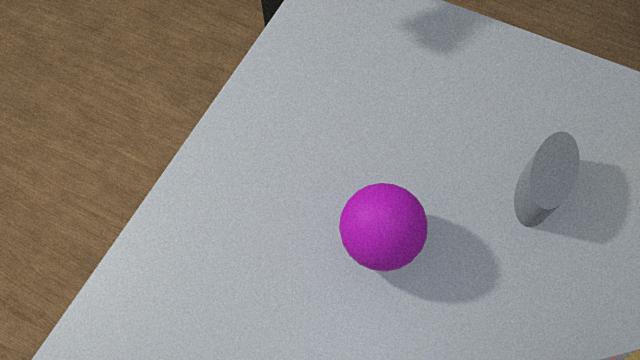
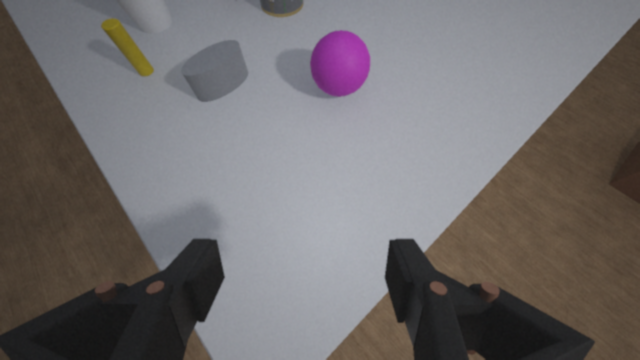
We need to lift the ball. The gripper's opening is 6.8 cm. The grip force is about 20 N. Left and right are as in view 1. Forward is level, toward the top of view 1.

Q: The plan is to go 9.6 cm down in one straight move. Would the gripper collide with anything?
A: No
